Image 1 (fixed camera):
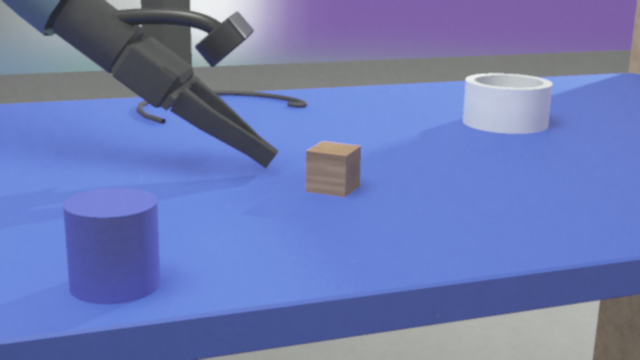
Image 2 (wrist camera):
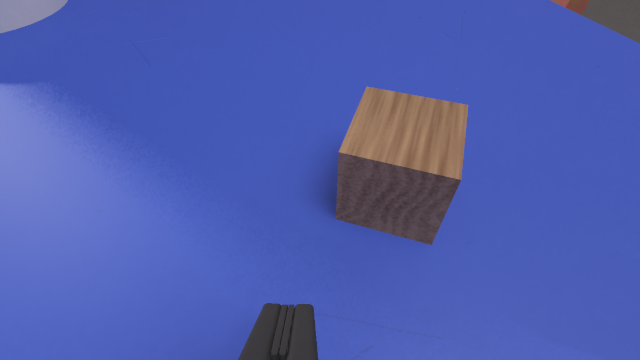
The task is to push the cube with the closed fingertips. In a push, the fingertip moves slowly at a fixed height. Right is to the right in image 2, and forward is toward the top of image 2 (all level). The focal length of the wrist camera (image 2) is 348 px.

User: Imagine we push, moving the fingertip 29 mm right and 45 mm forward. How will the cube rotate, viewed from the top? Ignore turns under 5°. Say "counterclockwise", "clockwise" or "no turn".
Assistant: no turn
